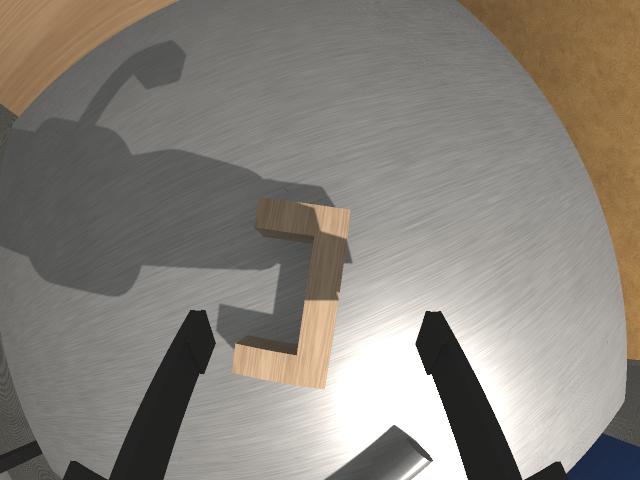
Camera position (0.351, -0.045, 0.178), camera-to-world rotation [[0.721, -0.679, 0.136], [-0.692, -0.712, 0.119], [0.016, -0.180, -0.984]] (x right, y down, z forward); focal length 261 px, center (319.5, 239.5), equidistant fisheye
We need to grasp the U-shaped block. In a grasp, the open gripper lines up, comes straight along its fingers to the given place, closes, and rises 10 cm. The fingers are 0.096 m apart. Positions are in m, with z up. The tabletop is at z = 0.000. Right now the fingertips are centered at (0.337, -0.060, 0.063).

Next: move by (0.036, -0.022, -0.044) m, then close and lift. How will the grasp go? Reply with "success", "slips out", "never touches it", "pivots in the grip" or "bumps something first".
bumps something first
